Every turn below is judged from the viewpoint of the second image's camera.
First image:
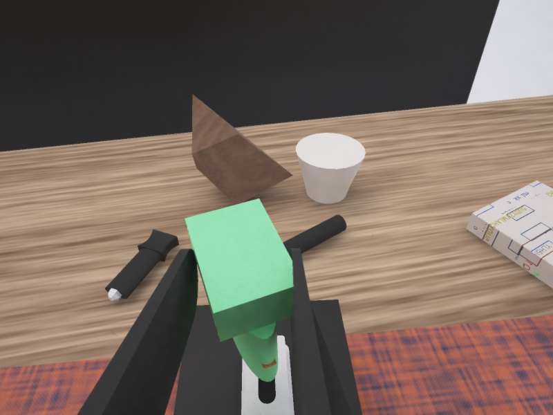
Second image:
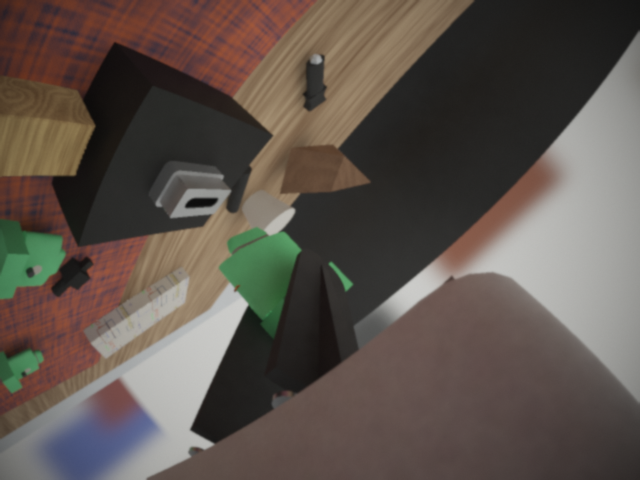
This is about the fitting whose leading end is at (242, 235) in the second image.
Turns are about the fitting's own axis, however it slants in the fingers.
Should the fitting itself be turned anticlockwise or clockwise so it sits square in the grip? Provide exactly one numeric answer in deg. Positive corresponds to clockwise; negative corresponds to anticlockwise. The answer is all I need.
+21
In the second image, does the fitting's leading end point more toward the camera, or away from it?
away
